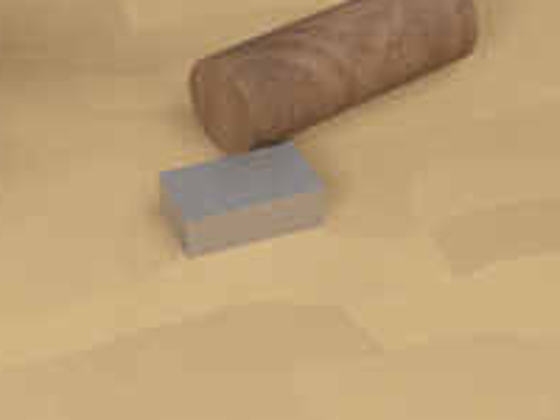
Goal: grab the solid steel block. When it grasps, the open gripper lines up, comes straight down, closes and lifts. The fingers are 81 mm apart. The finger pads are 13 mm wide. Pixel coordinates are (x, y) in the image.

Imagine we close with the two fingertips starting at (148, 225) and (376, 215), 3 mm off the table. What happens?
It's held firmly, and lifts cleanly.
